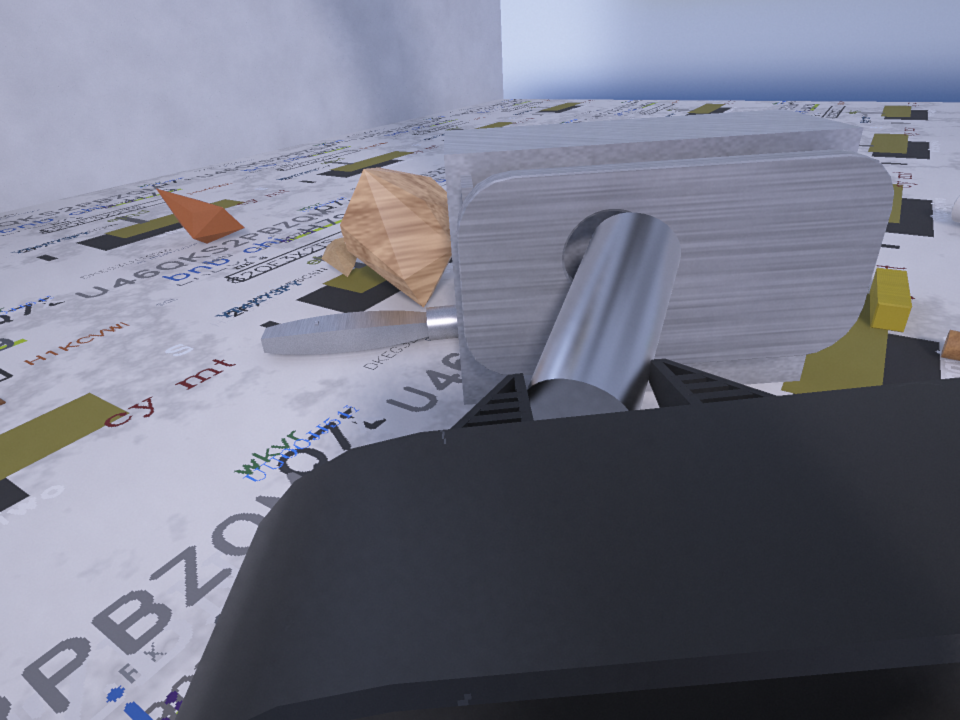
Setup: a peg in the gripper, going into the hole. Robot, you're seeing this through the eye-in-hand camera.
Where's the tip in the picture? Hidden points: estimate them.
(634, 250)
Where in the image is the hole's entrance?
(608, 255)
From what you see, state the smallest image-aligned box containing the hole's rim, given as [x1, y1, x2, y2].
[565, 211, 653, 296]
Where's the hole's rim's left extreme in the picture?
(564, 256)
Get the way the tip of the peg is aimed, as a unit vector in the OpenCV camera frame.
[0.37, -0.72, 0.59]
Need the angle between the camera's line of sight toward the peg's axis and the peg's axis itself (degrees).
38.6
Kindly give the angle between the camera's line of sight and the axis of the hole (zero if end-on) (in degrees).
24.3
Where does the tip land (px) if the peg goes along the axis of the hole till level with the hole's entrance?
(625, 240)
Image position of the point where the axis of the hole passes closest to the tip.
(616, 267)
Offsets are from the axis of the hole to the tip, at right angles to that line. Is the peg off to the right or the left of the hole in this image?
The right
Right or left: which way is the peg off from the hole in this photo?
It's off to the right.
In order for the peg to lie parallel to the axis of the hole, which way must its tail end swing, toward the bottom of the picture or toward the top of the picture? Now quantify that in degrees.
19.7° up
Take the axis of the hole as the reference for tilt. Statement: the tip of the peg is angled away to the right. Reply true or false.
true
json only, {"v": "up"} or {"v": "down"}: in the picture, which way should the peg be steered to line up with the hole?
{"v": "down"}
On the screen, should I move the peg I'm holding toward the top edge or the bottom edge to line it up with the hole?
bottom
